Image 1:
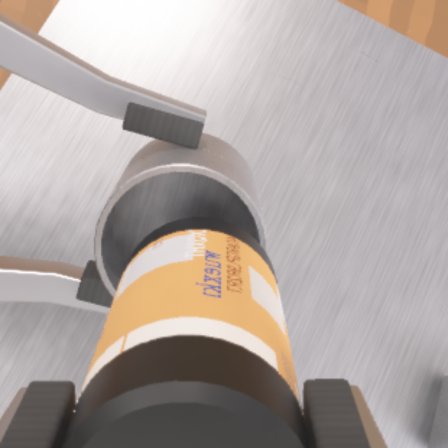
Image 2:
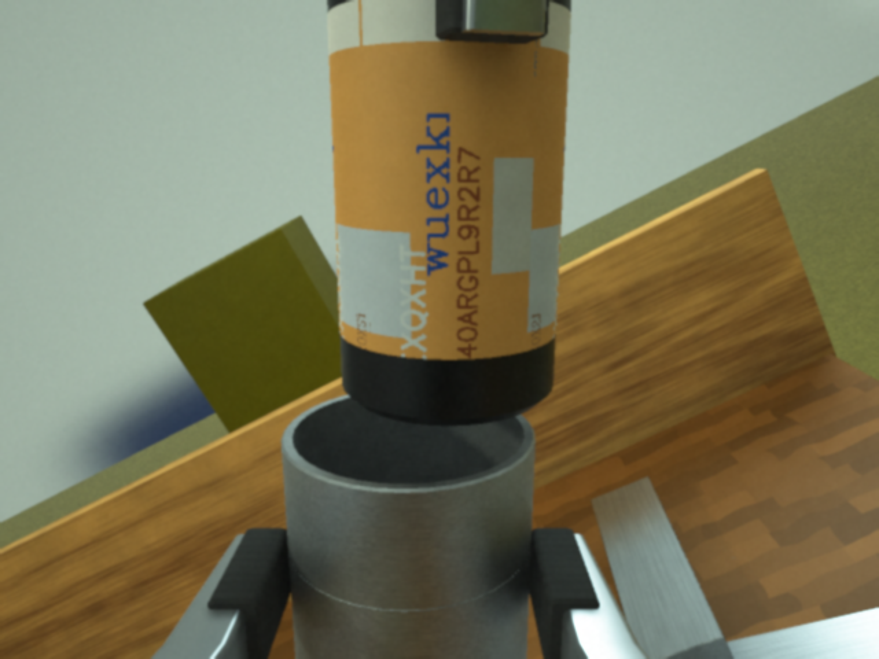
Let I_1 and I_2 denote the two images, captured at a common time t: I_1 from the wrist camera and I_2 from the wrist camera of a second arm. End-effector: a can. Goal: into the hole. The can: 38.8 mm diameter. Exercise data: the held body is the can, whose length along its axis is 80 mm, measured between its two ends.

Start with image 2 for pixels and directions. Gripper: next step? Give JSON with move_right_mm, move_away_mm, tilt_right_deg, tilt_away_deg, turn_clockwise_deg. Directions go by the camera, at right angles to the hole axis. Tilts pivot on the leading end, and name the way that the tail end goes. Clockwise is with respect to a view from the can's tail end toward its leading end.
{"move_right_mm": -7.0, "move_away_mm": -7.0, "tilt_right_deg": 0, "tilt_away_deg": 0, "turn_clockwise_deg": 0}
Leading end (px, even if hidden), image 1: [199, 288]
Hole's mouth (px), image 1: [180, 248]
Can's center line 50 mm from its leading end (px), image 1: [191, 397]
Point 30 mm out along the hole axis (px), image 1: [173, 297]
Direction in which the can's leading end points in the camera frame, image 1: [-0.01, -0.20, 0.98]
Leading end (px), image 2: [447, 389]
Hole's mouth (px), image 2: [409, 429]
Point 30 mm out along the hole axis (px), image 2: [407, 262]
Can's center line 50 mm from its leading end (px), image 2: [448, 107]
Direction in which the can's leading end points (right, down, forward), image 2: [0.00, 0.97, 0.26]
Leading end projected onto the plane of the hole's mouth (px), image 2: [447, 414]
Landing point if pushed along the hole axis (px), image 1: [200, 280]
